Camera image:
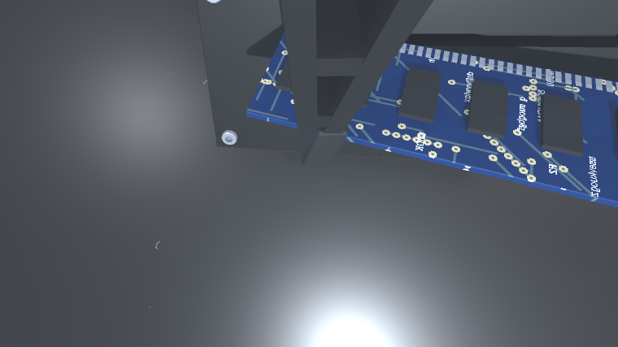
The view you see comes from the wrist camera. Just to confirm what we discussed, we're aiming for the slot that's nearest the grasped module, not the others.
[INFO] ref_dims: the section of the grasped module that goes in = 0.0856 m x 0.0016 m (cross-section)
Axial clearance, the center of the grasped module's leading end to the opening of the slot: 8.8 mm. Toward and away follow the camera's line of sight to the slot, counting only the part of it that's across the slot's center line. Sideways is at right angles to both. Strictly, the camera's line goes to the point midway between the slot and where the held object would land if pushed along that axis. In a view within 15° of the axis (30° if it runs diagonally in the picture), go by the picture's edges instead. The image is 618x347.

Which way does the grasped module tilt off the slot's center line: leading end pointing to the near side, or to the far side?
Near side

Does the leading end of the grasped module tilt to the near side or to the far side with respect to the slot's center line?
Near side

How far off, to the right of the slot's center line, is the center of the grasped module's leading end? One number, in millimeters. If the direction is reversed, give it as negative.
0.5

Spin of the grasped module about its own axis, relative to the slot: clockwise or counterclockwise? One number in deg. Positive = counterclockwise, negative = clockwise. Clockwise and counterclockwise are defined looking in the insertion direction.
-5.1

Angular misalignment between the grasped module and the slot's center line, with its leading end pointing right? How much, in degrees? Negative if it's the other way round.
14.3

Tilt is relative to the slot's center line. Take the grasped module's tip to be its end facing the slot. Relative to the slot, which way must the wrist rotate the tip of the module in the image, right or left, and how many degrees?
Left, 14.3 degrees

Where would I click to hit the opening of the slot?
(451, 39)

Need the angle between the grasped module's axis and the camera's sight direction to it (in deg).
36.5 deg

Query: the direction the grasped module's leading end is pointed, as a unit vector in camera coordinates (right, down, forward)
[0.36, -0.82, 0.45]

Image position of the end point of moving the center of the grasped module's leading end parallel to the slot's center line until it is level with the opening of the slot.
(454, 38)
